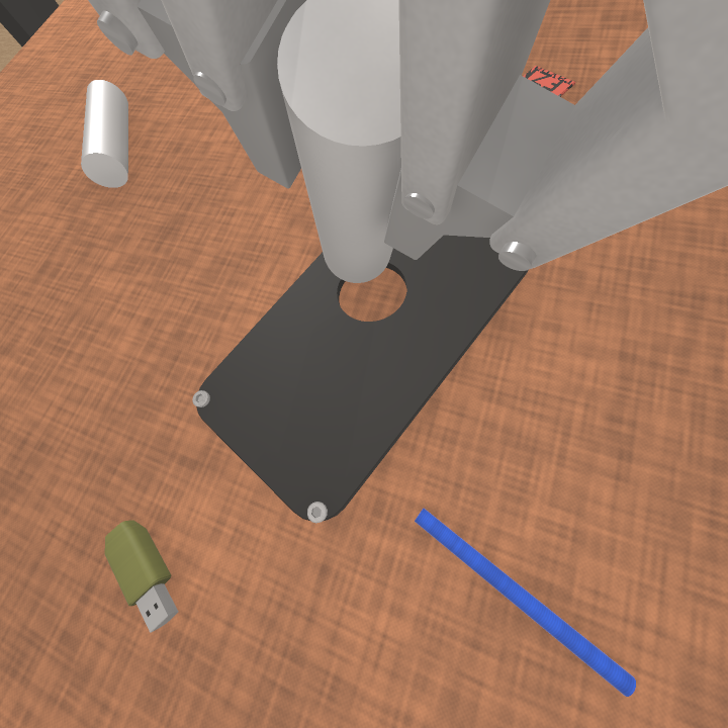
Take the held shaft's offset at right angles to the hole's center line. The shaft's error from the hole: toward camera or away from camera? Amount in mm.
Away from camera, 2.4 mm.

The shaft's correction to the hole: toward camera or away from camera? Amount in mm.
Toward camera, 2.4 mm.

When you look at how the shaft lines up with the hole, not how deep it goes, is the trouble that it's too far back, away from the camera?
Yes

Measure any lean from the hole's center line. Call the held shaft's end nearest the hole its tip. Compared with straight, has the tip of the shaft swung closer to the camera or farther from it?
farther

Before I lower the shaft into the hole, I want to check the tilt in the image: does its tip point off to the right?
No

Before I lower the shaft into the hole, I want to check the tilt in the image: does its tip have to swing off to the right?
Yes

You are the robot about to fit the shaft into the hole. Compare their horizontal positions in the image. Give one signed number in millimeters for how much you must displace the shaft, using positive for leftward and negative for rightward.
-1.5 mm

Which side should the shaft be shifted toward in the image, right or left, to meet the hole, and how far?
Right, 1.5 mm

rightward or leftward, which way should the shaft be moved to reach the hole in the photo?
rightward
